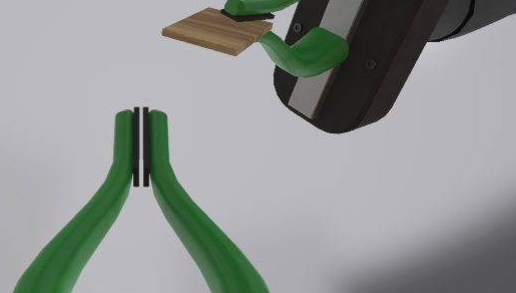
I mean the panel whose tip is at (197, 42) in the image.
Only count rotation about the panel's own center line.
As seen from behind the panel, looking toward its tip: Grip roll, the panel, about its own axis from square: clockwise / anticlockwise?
Clockwise
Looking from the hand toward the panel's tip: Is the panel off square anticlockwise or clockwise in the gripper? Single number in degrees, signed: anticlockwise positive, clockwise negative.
-5
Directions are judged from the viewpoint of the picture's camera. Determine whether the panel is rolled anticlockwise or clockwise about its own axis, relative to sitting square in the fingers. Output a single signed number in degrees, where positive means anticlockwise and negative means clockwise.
5
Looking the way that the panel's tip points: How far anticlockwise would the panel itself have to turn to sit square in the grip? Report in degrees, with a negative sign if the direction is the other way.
5
